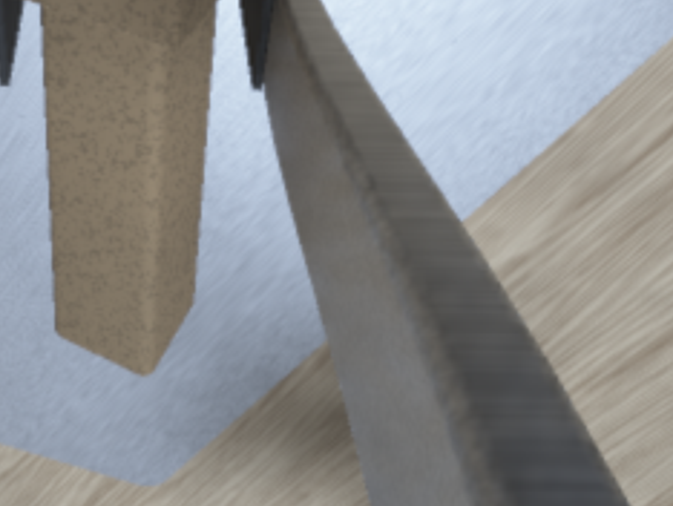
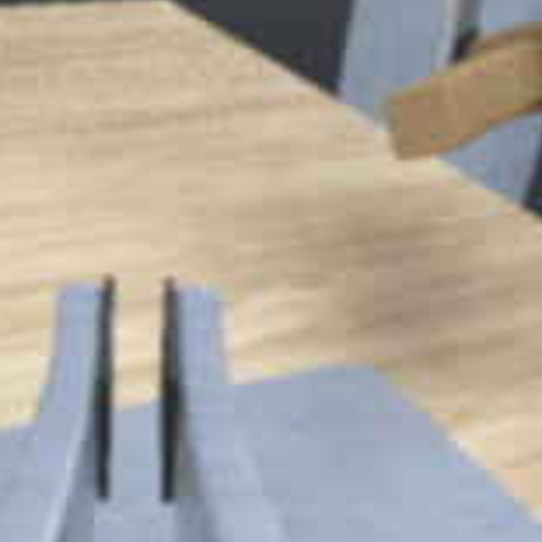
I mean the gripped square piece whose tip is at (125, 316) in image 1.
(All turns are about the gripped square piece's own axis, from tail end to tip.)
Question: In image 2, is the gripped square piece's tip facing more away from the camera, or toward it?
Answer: Toward

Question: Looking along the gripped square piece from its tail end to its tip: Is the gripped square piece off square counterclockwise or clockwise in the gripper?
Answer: Clockwise
